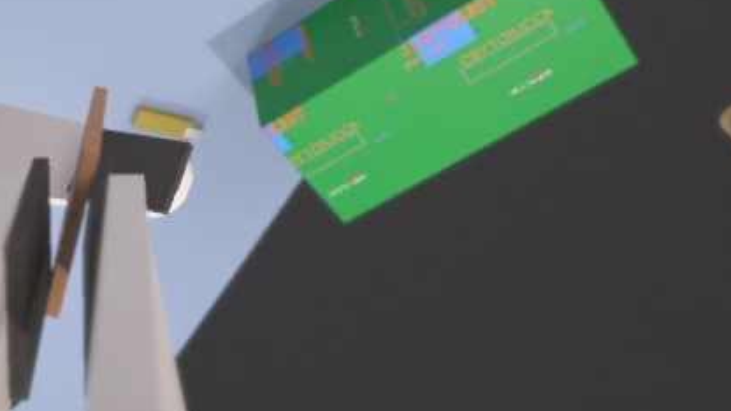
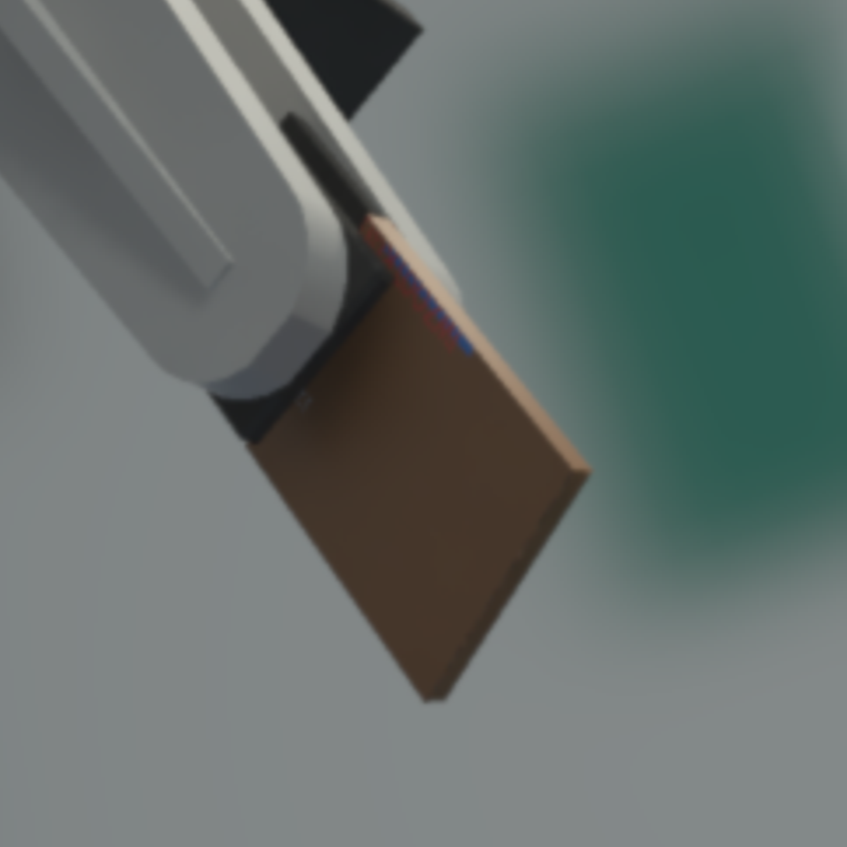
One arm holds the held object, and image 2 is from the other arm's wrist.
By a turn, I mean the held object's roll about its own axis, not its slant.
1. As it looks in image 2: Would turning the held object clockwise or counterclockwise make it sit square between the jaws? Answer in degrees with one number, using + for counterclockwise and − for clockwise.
-14
